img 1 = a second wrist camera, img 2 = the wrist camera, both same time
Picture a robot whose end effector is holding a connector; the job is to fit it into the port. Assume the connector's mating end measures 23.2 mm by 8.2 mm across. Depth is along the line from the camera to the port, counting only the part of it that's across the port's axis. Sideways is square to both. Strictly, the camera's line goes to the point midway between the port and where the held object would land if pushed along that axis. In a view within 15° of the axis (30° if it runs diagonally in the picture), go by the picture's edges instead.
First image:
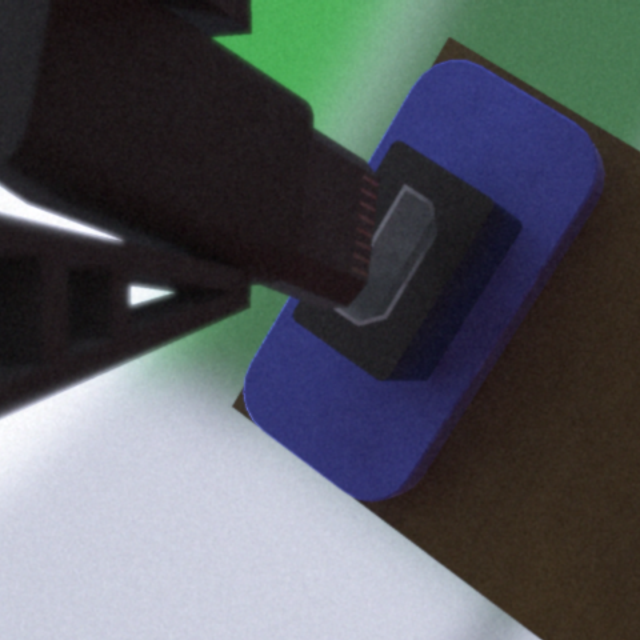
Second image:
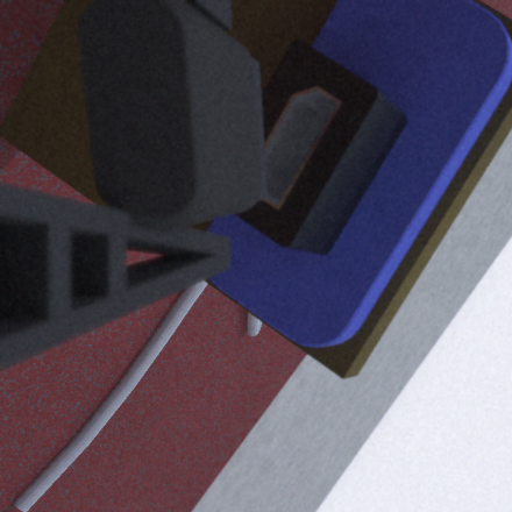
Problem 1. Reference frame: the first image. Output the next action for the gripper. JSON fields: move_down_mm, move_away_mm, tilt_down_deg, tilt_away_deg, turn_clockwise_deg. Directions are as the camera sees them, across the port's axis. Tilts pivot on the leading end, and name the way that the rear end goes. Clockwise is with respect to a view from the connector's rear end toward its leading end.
{"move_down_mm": 2.1, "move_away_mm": 0.8, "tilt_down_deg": 5, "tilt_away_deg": -19, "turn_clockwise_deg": 33}
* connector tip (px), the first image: (353,234)
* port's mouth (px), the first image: (389,261)
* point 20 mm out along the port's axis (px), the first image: (337,243)
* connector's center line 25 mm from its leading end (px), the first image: (224,167)
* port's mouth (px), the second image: (290,144)
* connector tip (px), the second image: (240,132)
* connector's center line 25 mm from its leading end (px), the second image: (203,124)
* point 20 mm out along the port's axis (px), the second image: (241,118)
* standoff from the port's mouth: 17.6 mm
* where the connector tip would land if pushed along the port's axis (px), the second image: (283,153)
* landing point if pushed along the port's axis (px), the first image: (397,251)
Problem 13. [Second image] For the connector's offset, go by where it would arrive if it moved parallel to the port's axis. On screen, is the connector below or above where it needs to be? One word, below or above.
below
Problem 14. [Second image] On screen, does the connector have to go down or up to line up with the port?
Up
